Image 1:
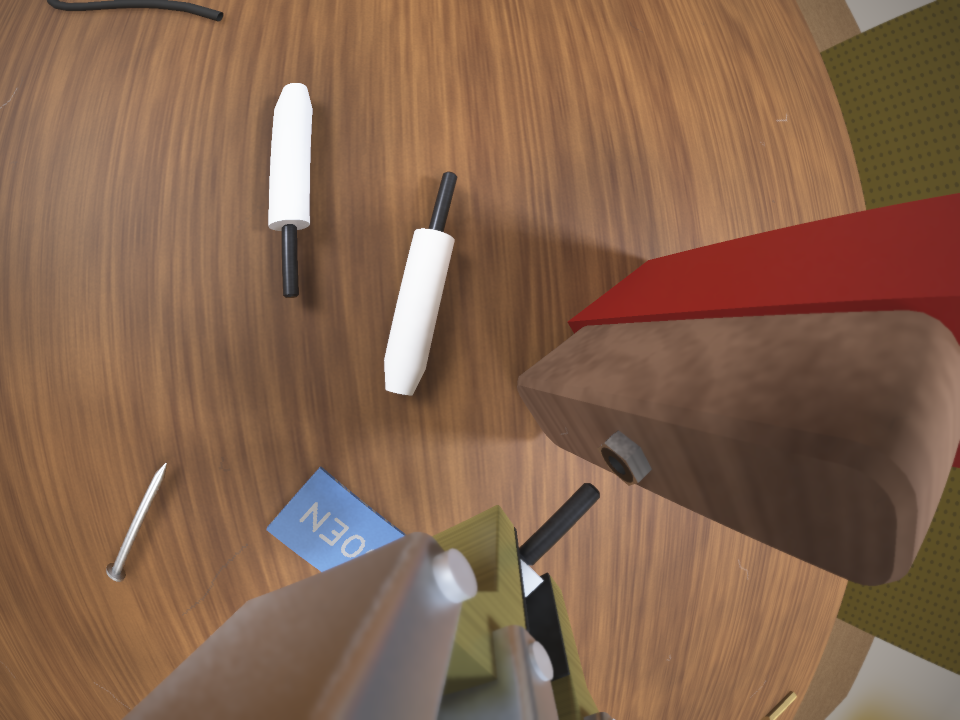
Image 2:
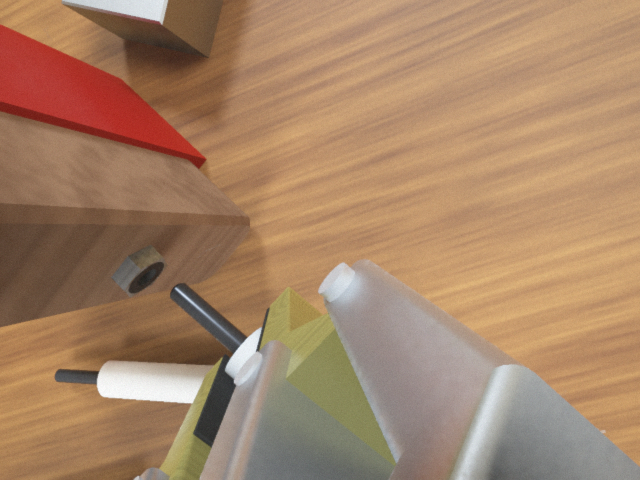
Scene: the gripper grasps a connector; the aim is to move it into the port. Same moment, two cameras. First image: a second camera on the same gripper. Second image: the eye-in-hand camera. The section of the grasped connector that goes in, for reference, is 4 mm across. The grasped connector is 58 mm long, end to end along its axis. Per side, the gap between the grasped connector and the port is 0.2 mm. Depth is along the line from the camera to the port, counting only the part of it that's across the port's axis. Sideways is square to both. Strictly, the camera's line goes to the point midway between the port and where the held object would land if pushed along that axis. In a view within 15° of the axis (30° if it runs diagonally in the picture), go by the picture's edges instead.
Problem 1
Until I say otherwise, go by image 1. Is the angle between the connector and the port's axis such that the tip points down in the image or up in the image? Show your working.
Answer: Tip at (594, 488)
10 mm back along its center line: (555, 528)
If it were straight, that would be at (551, 524)
The difference has a component of 5.4 px down in the image
At about 5.57 px/mm, that's 5.4 / 5.57 = 1.0 mm
Its tail end leans asin(1.0 / 10) = 6° that way, so its tip points up in the image
Final answer: up
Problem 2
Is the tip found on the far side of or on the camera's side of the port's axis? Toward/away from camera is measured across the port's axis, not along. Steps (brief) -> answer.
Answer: Image 1: tip at (594, 488), port at (617, 465)
Image 2: tip at (175, 288), port at (146, 277)
Let g be the gap along the axis, d the offset away from image 1's camera, and s the offset downward in image 1
s ≈ 0.3 mm
In image 1 it looks 5.8 mm out along the axis: 0.95 g + 0.3 d = 5.8
In image 2 it looks 2.4 mm across the axis (right is positive): 0.88 d + 0.47 s = 2.4
Solving: g = 5.3 mm, d = 2.6 mm
Final answer: far side
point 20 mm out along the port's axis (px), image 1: (529, 539)
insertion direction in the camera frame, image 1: [0.79, -0.58, 0.21]
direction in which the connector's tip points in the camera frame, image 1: [0.73, -0.65, 0.22]
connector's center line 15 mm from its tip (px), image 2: (233, 339)
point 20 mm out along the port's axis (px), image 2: (219, 351)
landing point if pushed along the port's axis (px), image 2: (157, 270)
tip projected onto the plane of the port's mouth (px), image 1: (615, 469)
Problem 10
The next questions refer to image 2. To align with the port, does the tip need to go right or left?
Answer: left
